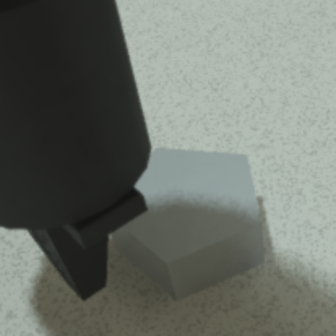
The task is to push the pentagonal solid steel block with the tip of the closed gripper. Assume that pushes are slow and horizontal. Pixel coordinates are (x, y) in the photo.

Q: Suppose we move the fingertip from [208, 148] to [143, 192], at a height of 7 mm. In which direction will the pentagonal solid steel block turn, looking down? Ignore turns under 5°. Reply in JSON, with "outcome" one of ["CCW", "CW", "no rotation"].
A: {"outcome": "CCW"}
